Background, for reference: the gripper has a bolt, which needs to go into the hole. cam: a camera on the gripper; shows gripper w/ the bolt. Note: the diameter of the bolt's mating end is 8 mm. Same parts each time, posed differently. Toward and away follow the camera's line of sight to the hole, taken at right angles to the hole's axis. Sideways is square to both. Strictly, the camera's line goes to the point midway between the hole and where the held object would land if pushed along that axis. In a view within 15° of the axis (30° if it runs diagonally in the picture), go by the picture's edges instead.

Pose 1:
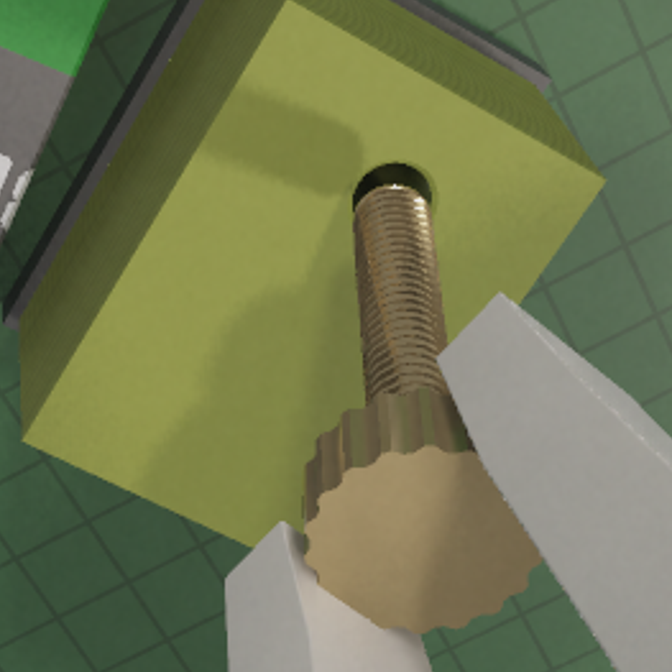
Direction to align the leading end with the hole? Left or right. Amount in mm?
0.7 mm right
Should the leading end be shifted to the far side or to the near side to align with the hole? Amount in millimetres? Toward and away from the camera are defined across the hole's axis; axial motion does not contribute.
2.0 mm to the far side

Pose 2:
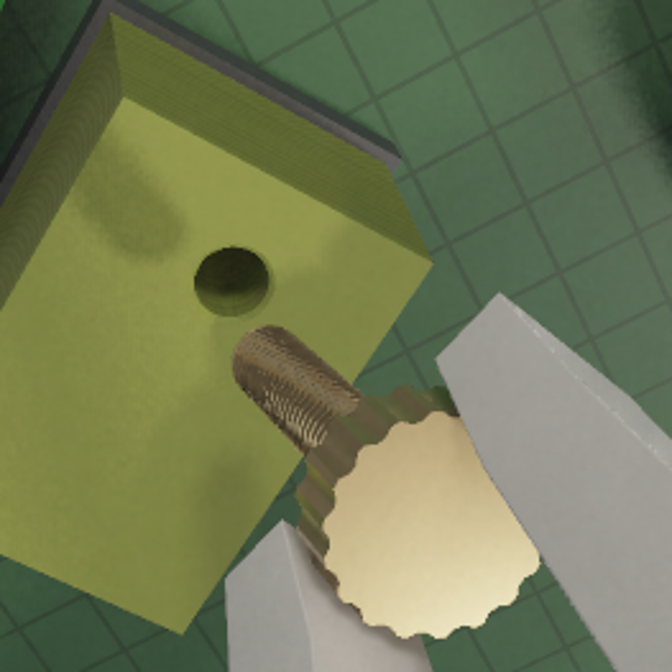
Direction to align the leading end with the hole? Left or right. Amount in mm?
1.5 mm left
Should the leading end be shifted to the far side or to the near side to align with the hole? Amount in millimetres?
1.8 mm to the near side

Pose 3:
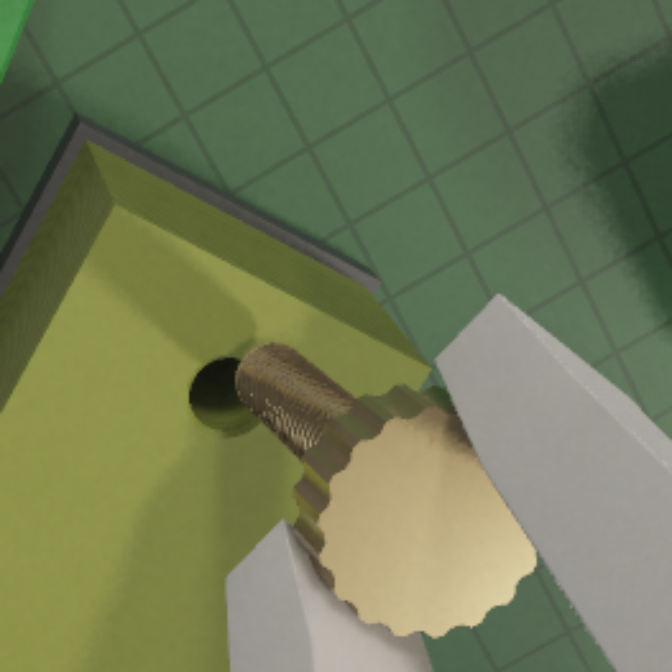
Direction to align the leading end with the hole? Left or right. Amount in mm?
4.9 mm left
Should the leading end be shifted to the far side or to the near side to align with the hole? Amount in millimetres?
2.1 mm to the far side

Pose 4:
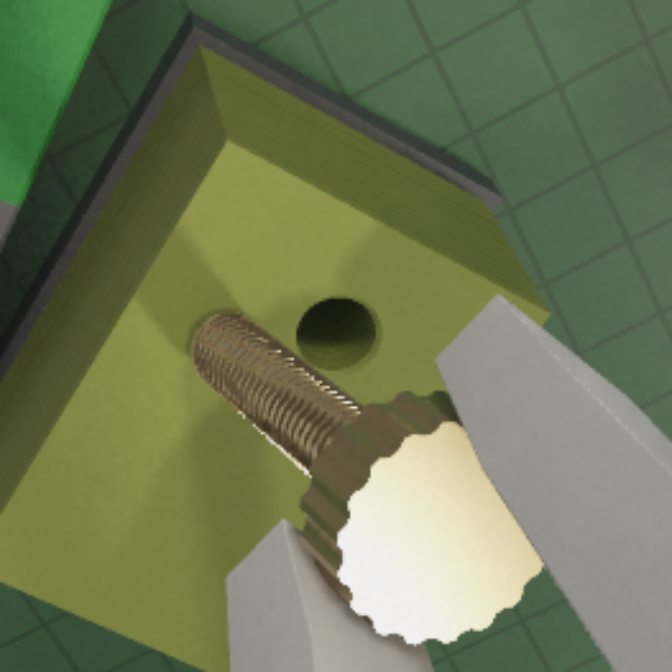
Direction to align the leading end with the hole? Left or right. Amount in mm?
11.3 mm right
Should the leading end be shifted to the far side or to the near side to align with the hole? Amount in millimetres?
3.6 mm to the far side

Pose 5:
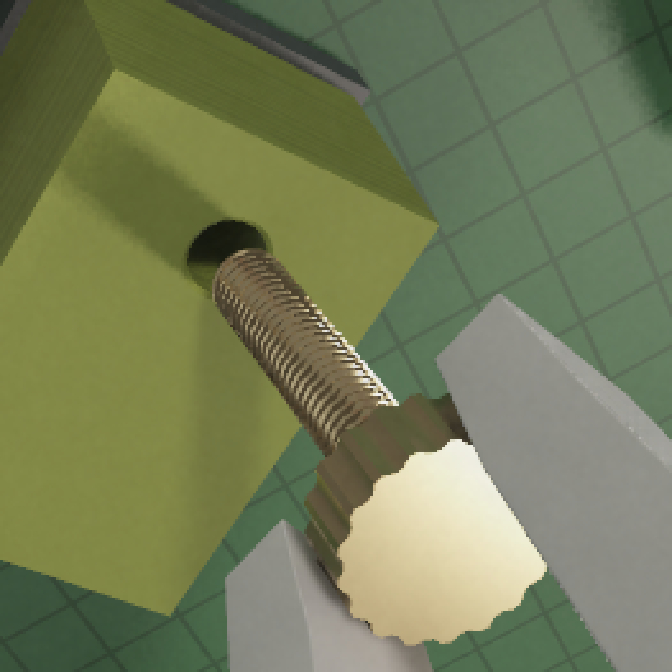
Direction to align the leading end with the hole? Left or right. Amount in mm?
0.7 mm left
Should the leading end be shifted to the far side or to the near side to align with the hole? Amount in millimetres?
1.6 mm to the near side

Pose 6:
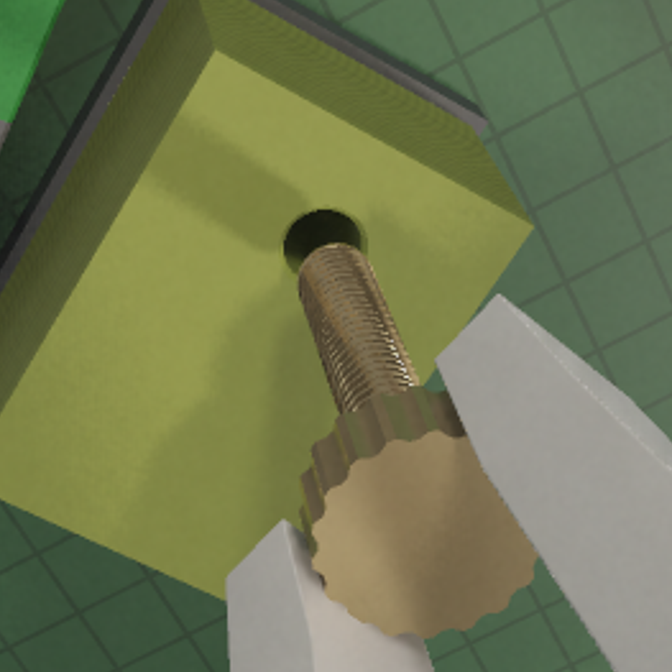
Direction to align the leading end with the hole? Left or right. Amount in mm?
0.0 mm
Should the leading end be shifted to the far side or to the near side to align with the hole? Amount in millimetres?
0.0 mm

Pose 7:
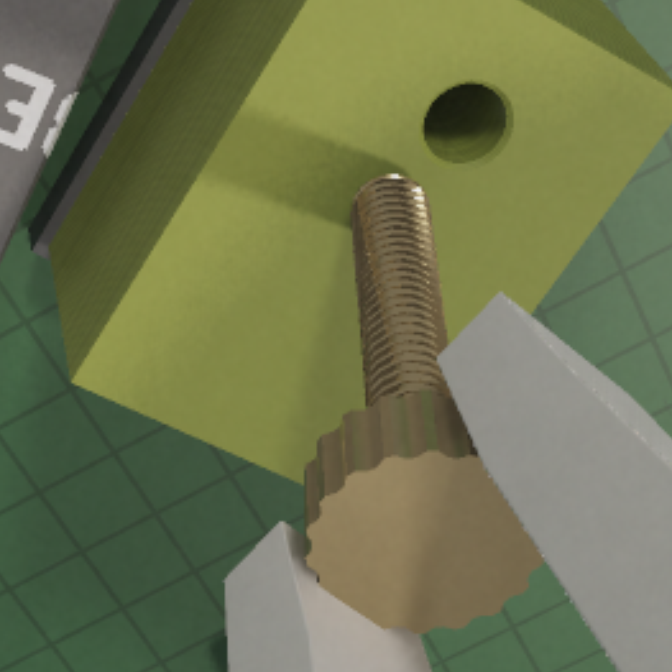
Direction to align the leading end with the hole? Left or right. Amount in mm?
10.2 mm right
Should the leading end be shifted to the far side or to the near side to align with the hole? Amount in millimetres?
2.9 mm to the near side

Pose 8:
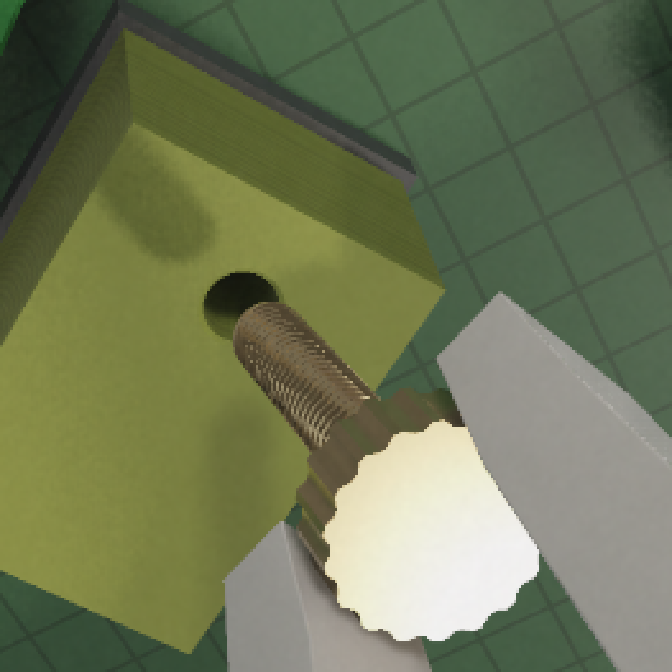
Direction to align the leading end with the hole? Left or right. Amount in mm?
2.1 mm left
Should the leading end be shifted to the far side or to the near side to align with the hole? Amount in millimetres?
2.8 mm to the far side
